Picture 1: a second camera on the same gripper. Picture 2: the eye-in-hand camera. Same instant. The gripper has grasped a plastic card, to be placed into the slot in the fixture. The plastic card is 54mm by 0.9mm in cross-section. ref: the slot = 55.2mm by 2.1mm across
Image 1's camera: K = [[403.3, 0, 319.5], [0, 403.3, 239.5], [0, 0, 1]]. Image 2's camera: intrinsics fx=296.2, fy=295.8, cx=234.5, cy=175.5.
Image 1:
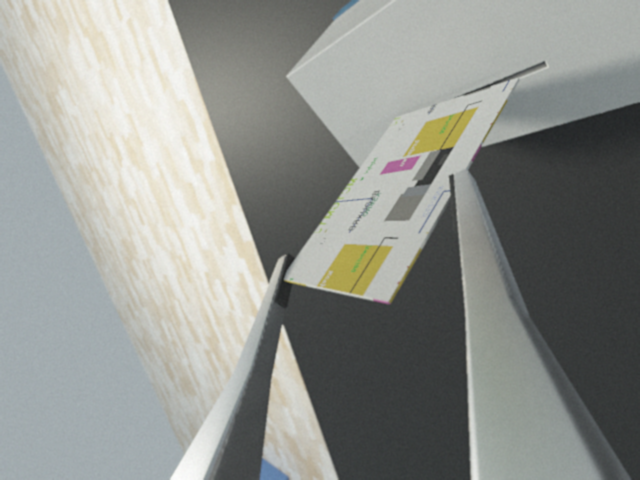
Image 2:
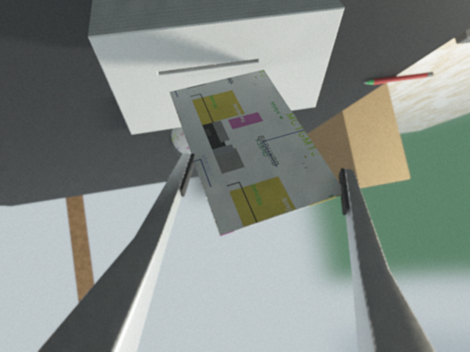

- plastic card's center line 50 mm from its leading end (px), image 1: (383, 200)
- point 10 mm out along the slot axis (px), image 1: (460, 112)
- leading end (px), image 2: (217, 80)

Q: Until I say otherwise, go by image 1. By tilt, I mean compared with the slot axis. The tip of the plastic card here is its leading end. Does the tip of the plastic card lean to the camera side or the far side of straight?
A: It leans to the camera side, by 7°.

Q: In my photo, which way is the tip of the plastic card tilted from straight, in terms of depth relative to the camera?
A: Toward the camera
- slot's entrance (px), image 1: (468, 95)
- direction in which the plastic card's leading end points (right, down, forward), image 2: [-0.34, -0.78, 0.53]

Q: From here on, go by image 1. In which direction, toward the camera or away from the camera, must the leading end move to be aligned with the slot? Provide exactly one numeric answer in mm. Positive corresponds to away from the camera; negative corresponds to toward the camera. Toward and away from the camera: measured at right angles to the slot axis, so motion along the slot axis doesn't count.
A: 0.0
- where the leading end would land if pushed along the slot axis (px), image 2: (215, 72)
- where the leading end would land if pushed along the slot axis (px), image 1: (454, 90)
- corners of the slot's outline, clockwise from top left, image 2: (158, 71), (258, 58), (257, 62), (159, 75)
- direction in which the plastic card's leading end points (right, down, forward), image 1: [0.54, -0.77, 0.34]
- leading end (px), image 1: (448, 100)
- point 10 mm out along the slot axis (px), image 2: (212, 78)
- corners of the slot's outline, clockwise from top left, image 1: (408, 117), (544, 62), (546, 67), (411, 121)
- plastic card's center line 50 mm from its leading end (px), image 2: (251, 147)

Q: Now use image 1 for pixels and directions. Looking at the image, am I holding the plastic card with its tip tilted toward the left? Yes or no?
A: No

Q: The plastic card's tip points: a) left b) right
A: b
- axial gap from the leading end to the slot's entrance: 6.9 mm
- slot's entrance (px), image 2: (209, 66)
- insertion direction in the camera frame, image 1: [0.46, -0.76, 0.46]
